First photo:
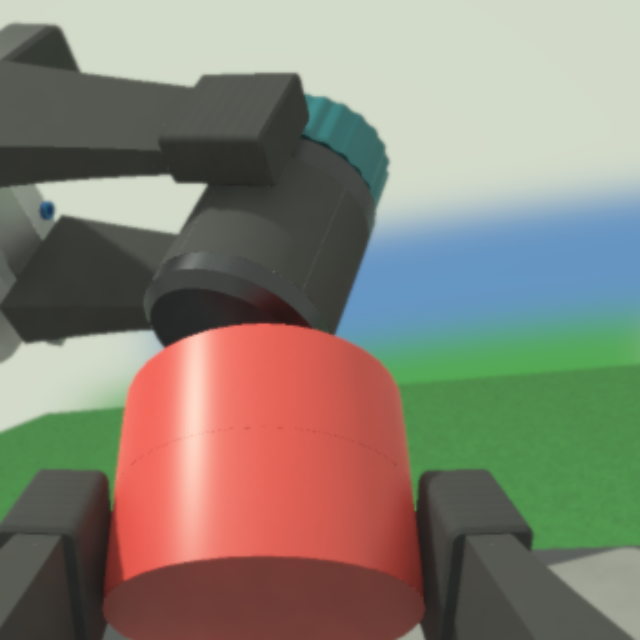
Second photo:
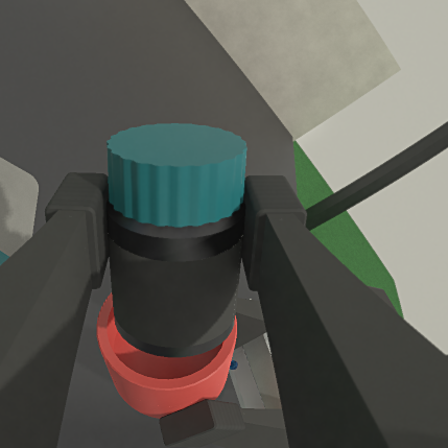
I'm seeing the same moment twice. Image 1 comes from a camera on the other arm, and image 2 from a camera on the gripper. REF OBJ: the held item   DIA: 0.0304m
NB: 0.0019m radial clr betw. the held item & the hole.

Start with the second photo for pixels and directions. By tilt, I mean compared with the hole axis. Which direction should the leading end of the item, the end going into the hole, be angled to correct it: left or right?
right

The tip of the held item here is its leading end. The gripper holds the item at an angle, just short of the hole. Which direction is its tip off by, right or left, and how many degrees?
Left, 2 degrees

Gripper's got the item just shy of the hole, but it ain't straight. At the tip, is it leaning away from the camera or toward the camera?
Toward

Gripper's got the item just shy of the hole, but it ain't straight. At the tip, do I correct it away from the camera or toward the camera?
Away

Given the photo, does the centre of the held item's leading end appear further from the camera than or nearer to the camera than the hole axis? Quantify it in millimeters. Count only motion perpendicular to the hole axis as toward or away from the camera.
Nearer, 5 mm

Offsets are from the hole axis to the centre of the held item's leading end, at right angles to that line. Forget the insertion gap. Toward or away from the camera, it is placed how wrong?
Too much toward the camera
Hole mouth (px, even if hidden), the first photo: (263, 414)
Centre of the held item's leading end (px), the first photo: (227, 345)
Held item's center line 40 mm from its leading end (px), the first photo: (304, 180)
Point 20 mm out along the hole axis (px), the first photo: (263, 314)
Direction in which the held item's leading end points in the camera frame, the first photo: [-0.34, 0.81, -0.48]
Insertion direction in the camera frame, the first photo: [0.00, 0.80, -0.60]
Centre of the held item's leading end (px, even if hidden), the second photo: (174, 320)
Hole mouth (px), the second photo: (166, 324)
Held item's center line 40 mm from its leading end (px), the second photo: (176, 177)
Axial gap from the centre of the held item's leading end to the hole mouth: 12 mm
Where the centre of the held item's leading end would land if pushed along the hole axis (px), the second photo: (175, 340)
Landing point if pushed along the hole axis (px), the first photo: (224, 409)
